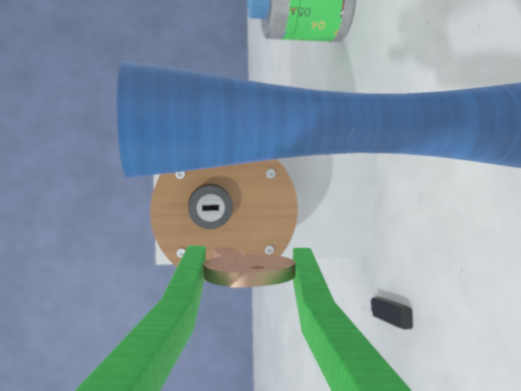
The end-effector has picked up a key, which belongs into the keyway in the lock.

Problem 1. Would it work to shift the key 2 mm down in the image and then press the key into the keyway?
Not yet. Tilt the key's tail end 9° left and 8° down in the image, pivoting on its leading end. Then make that move, and slide it straight in.
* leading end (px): (223, 251)
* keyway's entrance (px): (210, 207)
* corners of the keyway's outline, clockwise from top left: (201, 204), (219, 204), (219, 210), (201, 211)
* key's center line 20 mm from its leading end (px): (238, 261)
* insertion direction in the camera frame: [-0.16, -0.18, 0.97]
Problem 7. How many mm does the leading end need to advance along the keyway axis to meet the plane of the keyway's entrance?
Can't tell exactly when looking along the axis: about 67 to 91 mm. A look from the side would help.
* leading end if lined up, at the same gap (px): (223, 256)
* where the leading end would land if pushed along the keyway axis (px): (210, 204)
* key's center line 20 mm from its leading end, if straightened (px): (228, 271)
